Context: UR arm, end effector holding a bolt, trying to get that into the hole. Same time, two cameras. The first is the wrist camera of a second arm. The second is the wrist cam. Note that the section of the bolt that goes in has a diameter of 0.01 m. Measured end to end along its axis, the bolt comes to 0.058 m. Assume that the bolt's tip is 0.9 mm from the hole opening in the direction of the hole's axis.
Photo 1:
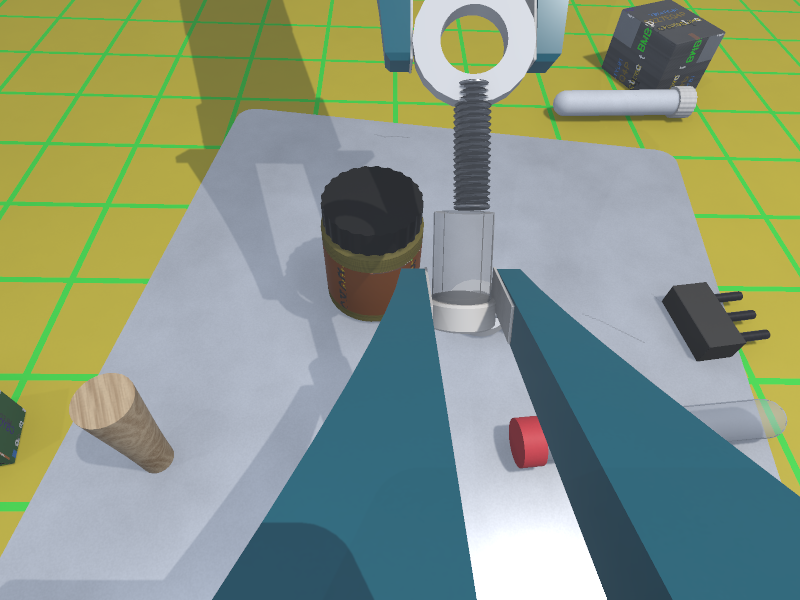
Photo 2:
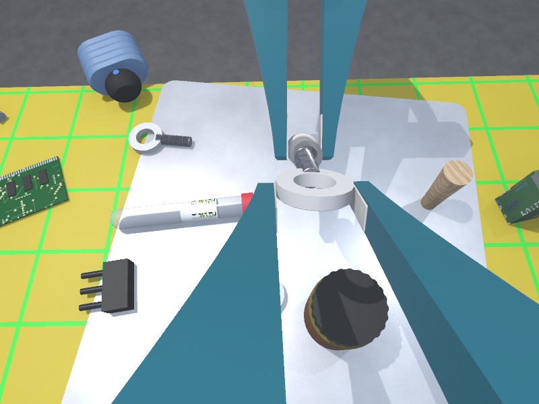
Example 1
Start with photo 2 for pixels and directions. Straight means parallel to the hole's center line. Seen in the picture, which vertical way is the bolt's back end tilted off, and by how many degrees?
Down, 9°
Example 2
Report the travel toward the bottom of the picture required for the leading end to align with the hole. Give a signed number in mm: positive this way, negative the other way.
-0.1
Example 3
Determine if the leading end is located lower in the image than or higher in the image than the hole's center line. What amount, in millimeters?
lower, 0.1 mm
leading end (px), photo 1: [471, 209]
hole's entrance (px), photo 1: [464, 212]
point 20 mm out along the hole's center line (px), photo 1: [467, 132]
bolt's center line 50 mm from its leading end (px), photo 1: [473, 11]
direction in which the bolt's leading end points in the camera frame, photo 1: [0.00, 1.00, 0.07]
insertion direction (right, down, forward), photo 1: [-0.01, 0.97, 0.23]
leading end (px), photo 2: [303, 156]
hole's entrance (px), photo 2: [307, 156]
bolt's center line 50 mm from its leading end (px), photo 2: [316, 195]
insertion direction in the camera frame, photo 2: [0.00, -0.27, 0.96]
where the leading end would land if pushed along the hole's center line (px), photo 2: [303, 156]
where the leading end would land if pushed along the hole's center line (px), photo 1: [471, 212]
